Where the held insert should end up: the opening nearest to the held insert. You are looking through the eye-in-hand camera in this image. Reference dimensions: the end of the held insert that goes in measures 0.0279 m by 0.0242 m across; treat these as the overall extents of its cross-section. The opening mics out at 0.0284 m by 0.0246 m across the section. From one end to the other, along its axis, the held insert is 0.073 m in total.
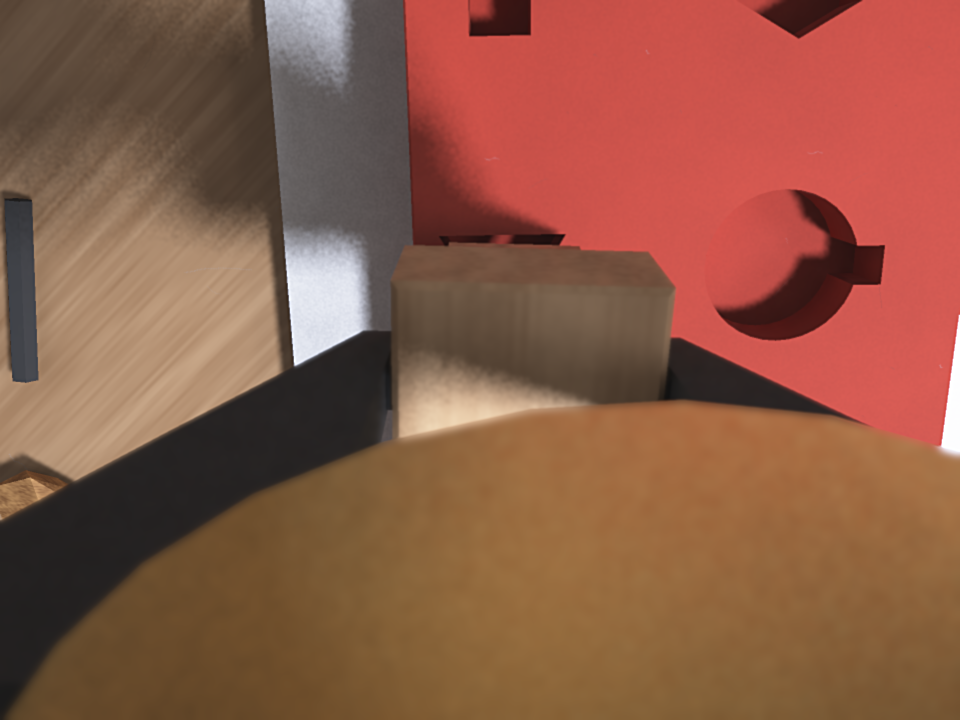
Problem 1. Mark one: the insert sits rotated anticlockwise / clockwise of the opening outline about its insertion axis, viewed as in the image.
clockwise
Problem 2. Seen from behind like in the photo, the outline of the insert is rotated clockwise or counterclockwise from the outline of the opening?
clockwise
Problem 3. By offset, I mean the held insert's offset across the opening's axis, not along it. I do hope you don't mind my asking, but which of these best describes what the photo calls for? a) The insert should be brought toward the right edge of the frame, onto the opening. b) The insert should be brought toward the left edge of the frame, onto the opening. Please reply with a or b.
b
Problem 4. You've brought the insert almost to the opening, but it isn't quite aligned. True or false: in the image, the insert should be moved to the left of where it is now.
True
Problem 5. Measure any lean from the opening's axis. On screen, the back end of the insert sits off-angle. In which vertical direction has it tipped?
Down
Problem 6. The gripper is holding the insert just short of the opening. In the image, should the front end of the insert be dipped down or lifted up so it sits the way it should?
down
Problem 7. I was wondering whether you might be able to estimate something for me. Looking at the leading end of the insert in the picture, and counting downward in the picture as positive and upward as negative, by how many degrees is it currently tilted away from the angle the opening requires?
-5.0°
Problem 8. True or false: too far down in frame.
True
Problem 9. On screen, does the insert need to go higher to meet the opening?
Yes
